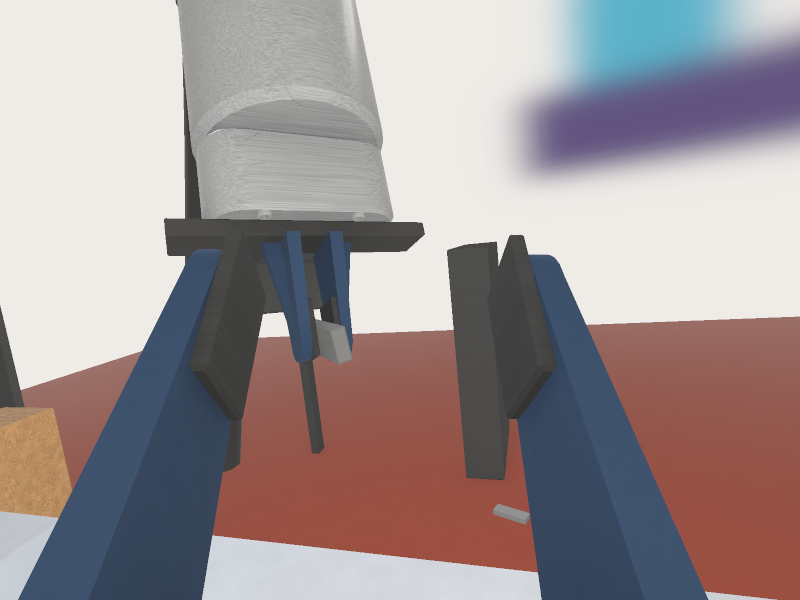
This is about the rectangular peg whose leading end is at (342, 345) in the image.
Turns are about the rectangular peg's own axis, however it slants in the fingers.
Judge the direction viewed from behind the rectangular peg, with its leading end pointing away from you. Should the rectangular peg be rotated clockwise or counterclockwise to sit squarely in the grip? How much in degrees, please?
counterclockwise, 11°
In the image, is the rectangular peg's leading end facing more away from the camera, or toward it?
toward
